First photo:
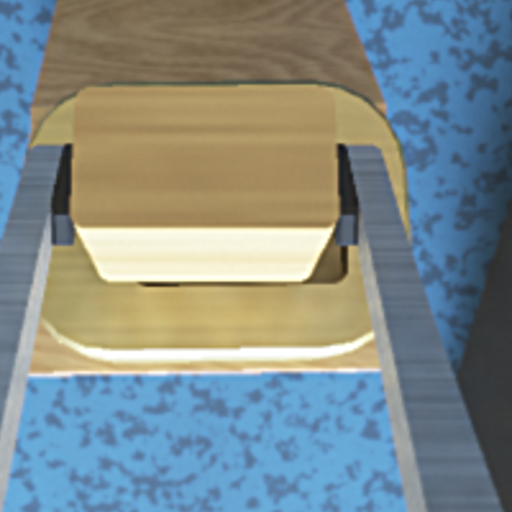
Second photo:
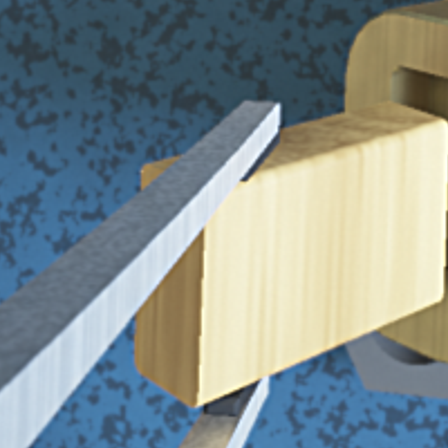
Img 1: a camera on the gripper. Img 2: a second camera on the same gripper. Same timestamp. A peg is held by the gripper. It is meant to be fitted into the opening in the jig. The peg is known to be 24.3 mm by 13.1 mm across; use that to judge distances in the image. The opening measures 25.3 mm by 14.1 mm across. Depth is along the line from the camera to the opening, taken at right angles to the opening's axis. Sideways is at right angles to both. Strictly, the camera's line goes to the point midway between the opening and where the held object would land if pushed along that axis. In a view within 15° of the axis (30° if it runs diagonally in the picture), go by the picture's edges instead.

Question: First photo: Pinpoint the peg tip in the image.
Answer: [204, 221]
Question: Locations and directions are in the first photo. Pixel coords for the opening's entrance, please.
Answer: [238, 222]
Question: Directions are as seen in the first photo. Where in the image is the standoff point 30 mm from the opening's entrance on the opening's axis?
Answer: [252, 187]
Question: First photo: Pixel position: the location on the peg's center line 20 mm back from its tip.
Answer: [204, 190]
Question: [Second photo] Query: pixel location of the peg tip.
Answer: [412, 199]
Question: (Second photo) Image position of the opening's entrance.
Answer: [424, 165]
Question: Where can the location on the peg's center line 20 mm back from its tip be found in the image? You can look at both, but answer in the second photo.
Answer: [292, 240]
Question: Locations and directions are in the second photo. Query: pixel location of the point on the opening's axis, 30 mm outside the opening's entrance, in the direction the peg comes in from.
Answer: [246, 222]
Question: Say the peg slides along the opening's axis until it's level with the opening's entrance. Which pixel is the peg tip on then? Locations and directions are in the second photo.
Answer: [423, 195]
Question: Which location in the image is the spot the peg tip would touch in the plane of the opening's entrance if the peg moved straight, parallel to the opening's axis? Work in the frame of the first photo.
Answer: [204, 223]
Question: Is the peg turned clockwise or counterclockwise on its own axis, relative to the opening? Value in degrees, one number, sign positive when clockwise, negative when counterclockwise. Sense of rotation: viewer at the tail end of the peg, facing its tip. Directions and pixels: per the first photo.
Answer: +1
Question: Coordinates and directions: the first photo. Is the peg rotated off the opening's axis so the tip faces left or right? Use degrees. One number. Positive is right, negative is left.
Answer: +1
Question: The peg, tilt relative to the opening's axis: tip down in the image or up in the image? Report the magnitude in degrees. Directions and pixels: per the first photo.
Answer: 2° down
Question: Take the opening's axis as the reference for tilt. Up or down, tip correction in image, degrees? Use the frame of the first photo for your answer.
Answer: Up 2°
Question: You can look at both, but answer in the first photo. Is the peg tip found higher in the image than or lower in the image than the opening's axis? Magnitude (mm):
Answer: 0.1 mm lower
